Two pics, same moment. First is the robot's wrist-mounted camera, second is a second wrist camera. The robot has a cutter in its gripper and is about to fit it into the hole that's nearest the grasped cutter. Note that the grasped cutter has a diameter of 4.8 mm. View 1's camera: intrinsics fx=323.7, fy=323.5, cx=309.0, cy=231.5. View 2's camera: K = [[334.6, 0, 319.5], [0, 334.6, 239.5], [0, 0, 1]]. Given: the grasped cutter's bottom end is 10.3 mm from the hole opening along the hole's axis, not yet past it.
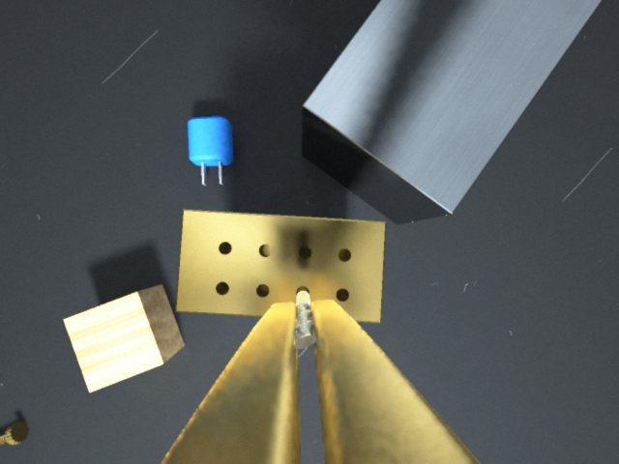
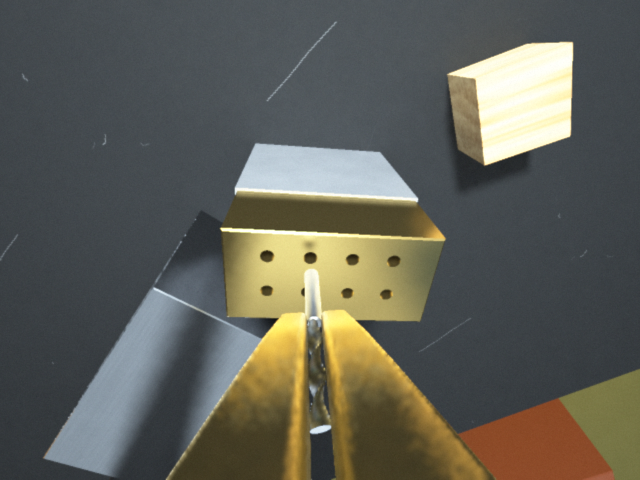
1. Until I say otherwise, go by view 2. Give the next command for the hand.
It's lined up and straight, so guide it straight in.
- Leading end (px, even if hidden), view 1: (303, 296)
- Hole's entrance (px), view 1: (302, 292)
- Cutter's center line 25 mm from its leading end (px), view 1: (303, 310)
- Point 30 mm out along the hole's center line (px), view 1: (303, 307)
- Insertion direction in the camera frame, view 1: [-0.03, 0.04, 1.00]
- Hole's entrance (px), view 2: (310, 258)
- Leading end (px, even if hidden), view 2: (311, 273)
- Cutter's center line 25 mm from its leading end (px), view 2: (314, 323)
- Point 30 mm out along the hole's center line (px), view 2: (313, 311)
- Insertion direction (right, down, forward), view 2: [-0.06, -0.49, 0.87]
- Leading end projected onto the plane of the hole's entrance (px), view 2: (310, 258)
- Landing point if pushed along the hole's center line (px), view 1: (302, 292)
